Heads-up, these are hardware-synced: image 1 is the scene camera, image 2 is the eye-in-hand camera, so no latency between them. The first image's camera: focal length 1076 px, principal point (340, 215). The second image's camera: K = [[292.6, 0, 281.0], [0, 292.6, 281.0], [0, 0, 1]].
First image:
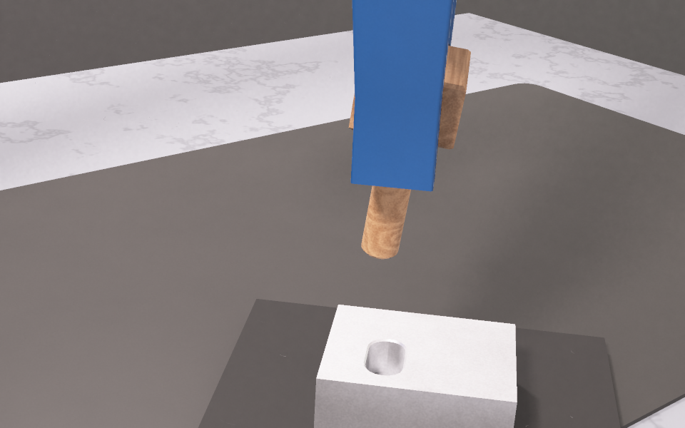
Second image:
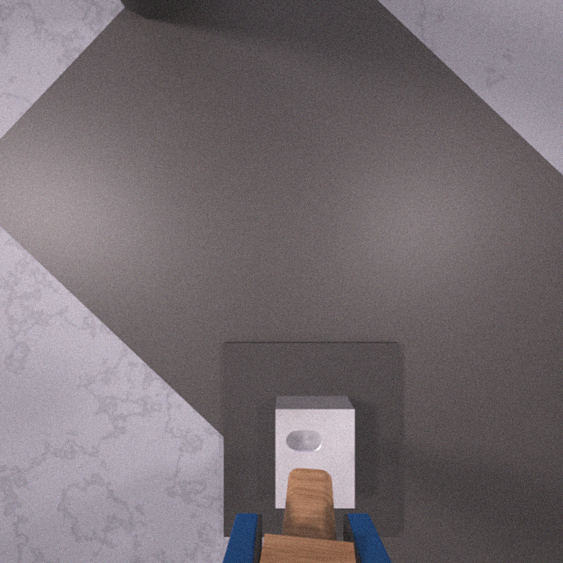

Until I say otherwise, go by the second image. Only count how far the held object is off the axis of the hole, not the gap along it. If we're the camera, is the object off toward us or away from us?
toward us

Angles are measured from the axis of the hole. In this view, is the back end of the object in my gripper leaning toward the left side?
Yes

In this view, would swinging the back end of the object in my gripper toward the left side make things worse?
Yes

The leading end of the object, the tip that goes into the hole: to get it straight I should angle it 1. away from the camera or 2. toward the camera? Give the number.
1
